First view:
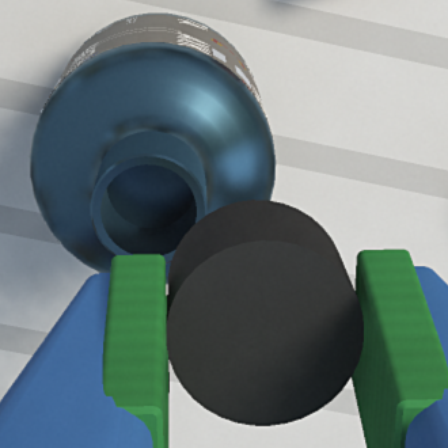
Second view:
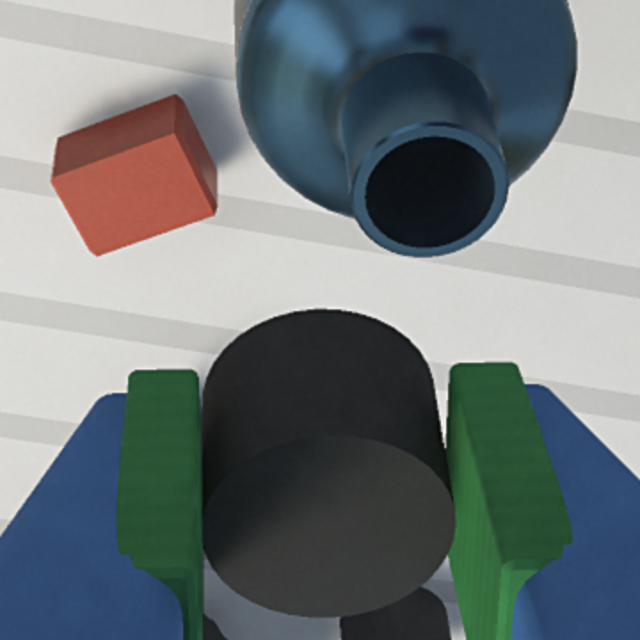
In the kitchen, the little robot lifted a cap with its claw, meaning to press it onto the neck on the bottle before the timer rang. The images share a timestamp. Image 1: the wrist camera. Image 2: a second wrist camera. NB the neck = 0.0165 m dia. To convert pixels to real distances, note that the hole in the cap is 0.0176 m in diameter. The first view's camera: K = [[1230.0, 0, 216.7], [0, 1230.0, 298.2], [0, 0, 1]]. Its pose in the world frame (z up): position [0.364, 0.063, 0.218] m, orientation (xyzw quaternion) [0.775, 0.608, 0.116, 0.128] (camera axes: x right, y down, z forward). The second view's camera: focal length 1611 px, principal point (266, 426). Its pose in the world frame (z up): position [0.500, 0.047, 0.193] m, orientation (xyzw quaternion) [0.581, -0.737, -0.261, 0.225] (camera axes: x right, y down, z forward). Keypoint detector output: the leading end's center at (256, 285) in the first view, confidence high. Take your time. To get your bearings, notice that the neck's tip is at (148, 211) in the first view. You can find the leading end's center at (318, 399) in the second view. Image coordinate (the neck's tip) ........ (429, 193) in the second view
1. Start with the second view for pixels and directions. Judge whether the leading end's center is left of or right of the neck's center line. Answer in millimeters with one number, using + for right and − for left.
-13
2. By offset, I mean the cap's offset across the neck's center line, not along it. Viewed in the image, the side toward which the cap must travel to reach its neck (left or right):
Right
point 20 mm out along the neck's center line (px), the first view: (144, 255)
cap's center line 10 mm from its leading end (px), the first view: (261, 314)
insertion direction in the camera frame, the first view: [-0.02, -0.34, 0.94]
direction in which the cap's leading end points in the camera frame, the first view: [-0.03, -0.33, 0.94]
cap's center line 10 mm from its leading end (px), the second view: (324, 477)
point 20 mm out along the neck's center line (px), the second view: (452, 307)
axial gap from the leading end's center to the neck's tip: 33 mm
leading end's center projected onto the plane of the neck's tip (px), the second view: (301, 197)
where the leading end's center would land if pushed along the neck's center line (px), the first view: (243, 208)
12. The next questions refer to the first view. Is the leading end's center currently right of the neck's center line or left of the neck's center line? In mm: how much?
13 mm right
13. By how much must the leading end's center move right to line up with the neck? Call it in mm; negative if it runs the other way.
-13
